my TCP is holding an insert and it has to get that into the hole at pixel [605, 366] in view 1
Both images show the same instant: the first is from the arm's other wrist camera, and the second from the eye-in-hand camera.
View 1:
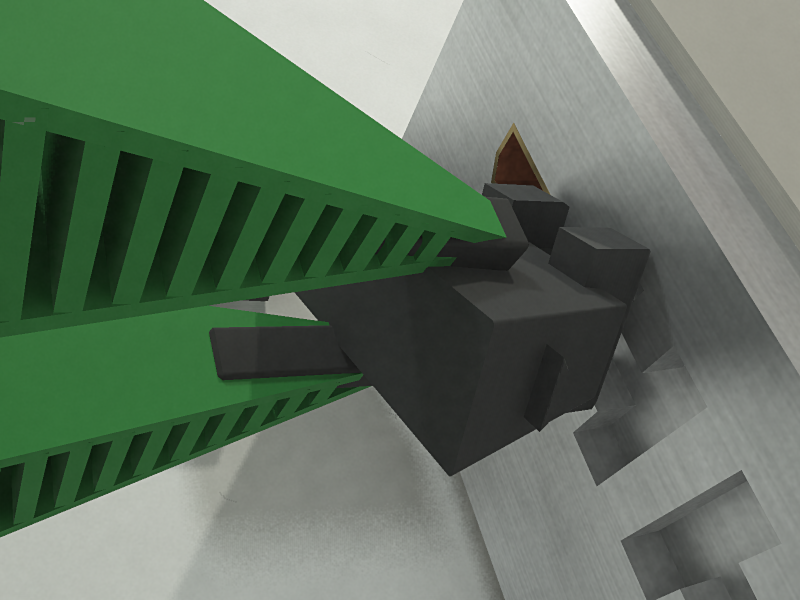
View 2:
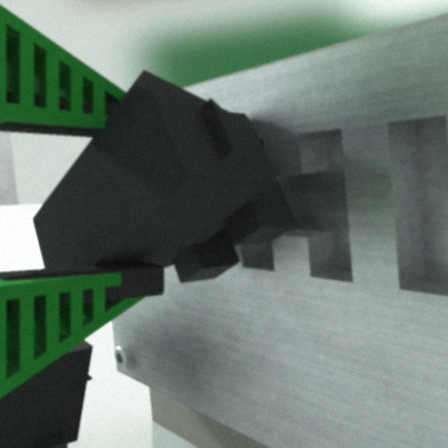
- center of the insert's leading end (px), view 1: (567, 292)
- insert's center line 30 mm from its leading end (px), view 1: (377, 300)
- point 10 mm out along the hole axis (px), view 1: (544, 375)
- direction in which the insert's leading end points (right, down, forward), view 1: [0.86, -0.04, 0.51]
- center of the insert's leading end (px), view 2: (233, 198)
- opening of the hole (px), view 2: (286, 205)
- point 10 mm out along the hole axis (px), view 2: (244, 213)
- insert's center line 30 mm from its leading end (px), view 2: (98, 202)
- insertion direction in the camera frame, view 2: [0.85, -0.12, 0.51]
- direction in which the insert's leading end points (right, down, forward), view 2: [0.84, -0.02, 0.54]
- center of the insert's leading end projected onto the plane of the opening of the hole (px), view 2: (240, 197)
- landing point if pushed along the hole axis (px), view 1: (577, 291)
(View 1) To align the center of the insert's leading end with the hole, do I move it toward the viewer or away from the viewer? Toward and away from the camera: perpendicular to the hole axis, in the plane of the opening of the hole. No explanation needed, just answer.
toward
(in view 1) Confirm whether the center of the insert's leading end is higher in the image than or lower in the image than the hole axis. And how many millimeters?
higher, 11 mm
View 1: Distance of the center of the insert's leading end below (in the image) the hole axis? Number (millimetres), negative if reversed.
-11
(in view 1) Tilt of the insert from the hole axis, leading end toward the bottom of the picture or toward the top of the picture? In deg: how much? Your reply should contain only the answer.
down, 1°
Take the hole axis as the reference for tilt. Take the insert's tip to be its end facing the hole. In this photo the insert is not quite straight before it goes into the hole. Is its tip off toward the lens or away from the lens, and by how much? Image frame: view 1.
Away from the lens, 6°
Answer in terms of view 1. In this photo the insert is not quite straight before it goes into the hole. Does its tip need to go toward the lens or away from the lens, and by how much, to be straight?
Toward the lens, 6°
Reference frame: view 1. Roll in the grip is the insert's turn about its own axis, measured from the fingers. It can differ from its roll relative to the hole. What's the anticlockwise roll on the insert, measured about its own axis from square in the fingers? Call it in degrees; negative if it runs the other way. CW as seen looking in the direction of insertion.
29
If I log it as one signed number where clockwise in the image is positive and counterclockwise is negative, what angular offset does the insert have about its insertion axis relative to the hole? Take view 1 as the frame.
-29°
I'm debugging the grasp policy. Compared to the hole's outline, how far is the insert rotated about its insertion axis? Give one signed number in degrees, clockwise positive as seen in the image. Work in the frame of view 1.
-29°
